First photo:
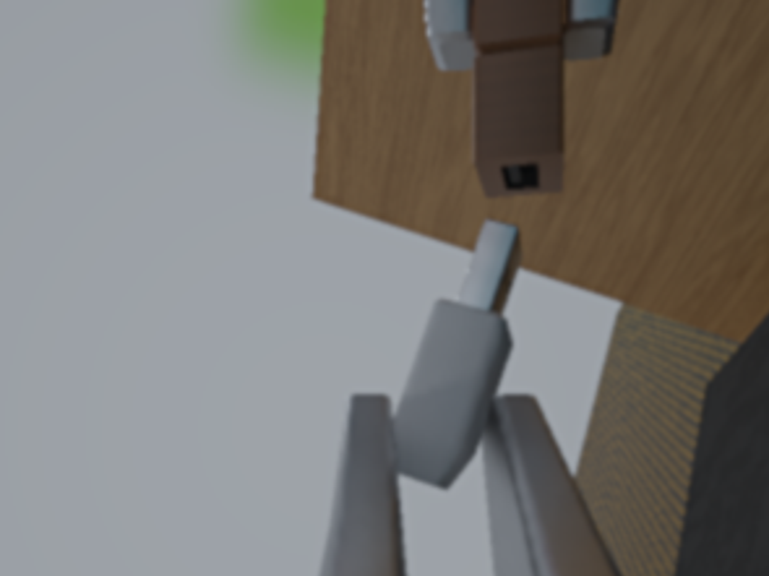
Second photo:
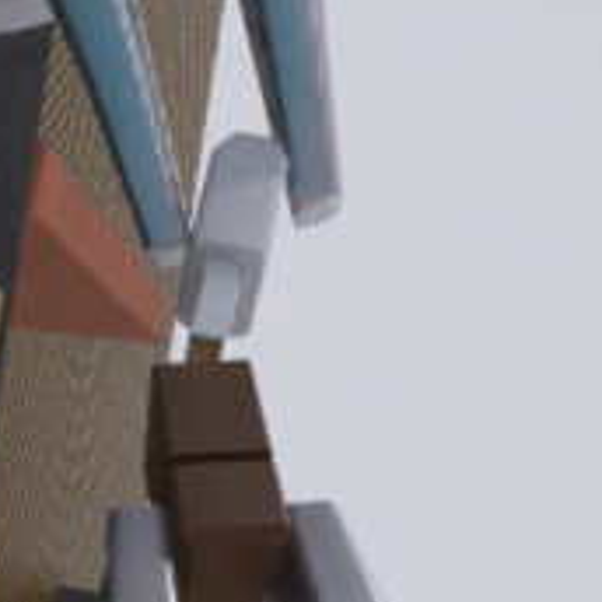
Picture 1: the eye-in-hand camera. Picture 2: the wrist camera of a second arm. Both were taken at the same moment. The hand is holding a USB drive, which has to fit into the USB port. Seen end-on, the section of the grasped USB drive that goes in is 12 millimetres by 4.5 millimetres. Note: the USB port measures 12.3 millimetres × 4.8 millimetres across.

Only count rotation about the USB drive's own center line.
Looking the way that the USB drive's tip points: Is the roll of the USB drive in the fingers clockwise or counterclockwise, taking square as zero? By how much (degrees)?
18° counterclockwise

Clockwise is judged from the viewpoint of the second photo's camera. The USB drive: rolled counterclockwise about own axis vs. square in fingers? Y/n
No

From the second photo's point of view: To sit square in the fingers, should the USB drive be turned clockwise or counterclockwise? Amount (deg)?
18° counterclockwise

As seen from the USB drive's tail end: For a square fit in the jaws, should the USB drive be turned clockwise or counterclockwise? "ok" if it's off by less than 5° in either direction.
Clockwise
